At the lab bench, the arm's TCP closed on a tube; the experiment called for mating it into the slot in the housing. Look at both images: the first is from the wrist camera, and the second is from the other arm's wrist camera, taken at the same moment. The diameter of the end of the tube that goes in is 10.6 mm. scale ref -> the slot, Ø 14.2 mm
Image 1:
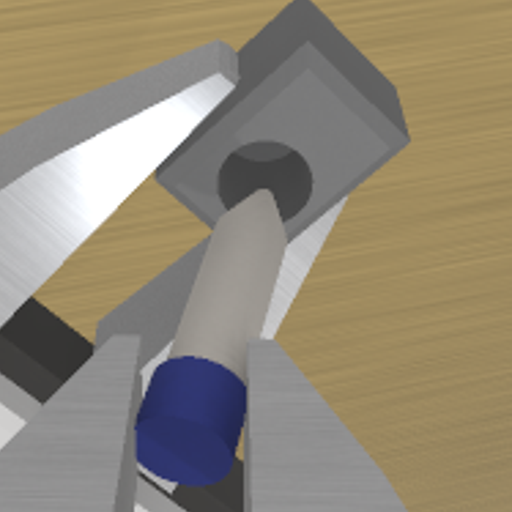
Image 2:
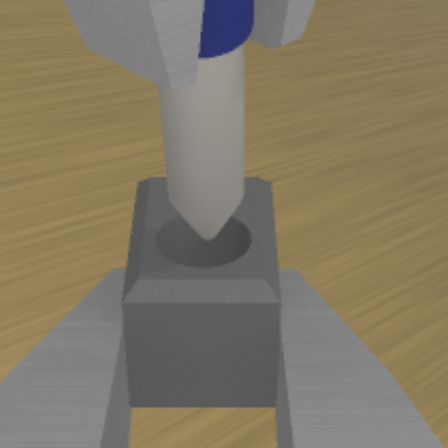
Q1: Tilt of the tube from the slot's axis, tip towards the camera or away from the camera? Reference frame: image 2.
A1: Away
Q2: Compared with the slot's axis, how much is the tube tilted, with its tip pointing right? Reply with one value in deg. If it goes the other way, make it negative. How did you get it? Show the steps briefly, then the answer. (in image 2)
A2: Tip at [207, 232]
30 mm back along its center line: [200, 81]
If it were straight, that would be at [206, 41]
The difference has a component of 5.5 px left
At about 8.0 px/mm, that's 5.5 / 8.0 = 0.7 mm
Its rear end leans asin(0.7 / 30) = 1° that way, so its tip points right
So: +1
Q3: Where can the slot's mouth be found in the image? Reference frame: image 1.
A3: [264, 184]
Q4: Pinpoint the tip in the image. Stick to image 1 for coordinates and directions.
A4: [264, 195]
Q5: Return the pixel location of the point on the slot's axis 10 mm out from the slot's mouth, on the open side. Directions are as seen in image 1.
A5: [266, 217]
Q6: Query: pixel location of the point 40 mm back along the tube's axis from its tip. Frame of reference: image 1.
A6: [198, 396]
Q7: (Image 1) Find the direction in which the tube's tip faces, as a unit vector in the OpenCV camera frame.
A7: [0.22, -0.65, 0.72]
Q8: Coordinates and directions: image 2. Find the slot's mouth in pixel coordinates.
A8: [203, 238]
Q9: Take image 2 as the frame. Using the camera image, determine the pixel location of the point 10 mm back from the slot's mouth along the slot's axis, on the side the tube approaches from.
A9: [202, 181]
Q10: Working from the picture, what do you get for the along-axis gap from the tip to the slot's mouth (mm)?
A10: 1.7 mm
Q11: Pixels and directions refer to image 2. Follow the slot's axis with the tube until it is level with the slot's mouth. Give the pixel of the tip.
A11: [208, 241]
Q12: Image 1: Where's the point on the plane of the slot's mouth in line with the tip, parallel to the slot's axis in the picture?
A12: [264, 190]
